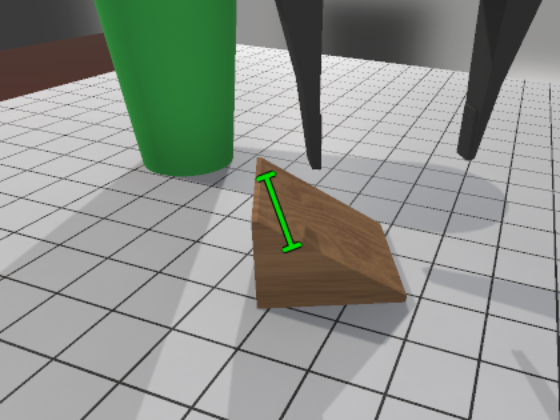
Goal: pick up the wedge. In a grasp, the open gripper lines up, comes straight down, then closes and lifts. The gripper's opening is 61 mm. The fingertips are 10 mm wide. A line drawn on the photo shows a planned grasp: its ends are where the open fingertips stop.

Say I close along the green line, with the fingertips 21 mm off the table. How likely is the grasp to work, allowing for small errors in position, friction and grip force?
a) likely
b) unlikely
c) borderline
b
